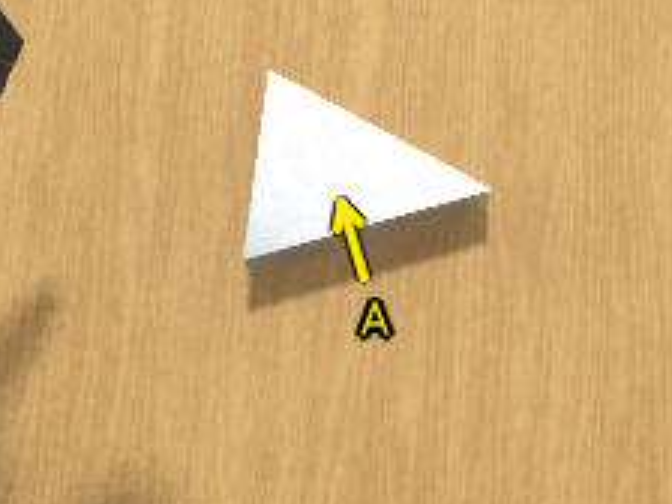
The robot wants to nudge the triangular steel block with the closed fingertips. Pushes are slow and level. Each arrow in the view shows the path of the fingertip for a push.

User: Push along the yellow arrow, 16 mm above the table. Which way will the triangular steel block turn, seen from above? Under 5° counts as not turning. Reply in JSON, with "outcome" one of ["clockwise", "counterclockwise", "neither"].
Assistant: {"outcome": "neither"}
